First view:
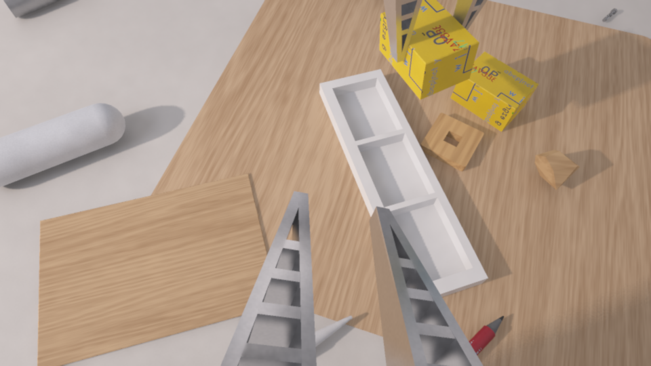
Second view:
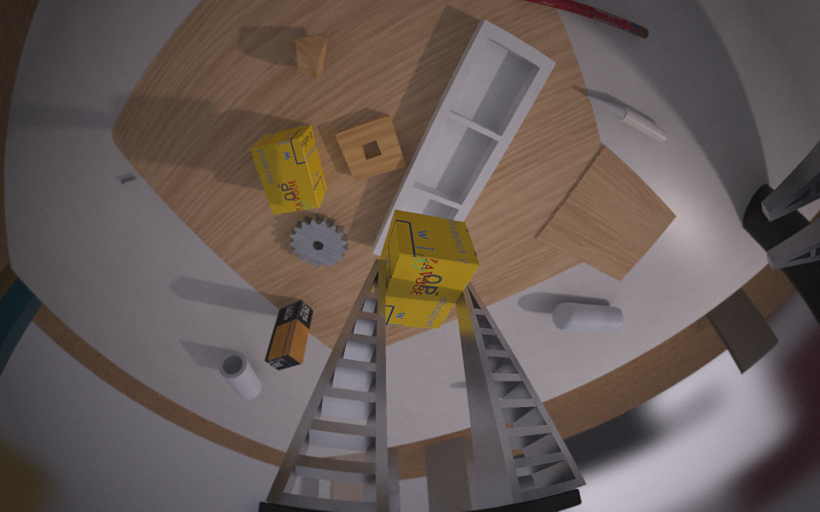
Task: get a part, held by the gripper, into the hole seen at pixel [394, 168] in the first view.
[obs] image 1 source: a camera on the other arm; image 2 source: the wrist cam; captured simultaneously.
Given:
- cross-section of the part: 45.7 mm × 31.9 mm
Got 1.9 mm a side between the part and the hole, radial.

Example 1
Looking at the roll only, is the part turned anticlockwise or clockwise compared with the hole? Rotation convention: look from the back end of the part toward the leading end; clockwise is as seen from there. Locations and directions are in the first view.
Anticlockwise
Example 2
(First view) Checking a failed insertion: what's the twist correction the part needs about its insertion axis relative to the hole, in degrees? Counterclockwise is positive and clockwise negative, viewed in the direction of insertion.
-7°
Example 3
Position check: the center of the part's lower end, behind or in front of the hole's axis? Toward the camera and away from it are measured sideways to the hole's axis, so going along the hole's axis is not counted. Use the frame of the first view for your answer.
Behind
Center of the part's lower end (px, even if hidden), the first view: (422, 64)
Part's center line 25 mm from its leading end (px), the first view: (427, 29)
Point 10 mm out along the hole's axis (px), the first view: (397, 160)
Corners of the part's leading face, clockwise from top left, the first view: (380, 50), (424, 32), (468, 79), (420, 99)
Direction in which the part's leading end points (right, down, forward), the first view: [0.08, 0.52, 0.85]
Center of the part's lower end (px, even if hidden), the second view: (415, 252)
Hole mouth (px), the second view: (455, 163)
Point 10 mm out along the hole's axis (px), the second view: (458, 170)
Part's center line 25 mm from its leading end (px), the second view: (421, 294)
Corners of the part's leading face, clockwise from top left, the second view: (395, 209), (463, 222), (431, 286), (373, 279)
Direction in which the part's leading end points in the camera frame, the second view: [-0.09, -0.70, 0.70]
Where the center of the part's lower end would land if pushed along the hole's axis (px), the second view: (409, 191)
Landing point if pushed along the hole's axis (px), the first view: (403, 128)
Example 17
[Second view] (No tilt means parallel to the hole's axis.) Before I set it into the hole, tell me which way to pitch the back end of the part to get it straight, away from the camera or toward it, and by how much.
Toward the camera by 6°
